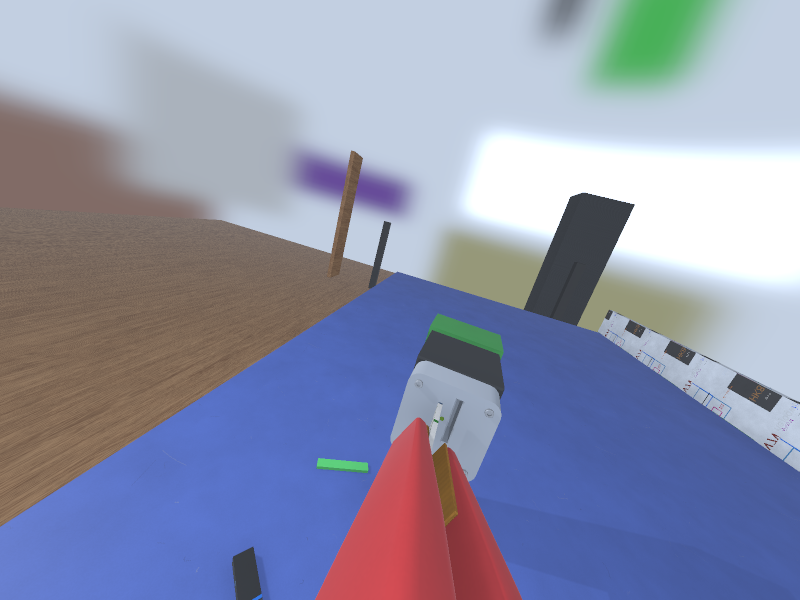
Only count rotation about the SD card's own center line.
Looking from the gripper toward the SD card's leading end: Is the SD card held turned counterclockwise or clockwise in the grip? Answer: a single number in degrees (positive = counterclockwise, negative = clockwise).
26.2
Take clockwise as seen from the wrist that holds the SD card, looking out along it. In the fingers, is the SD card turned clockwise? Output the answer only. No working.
no
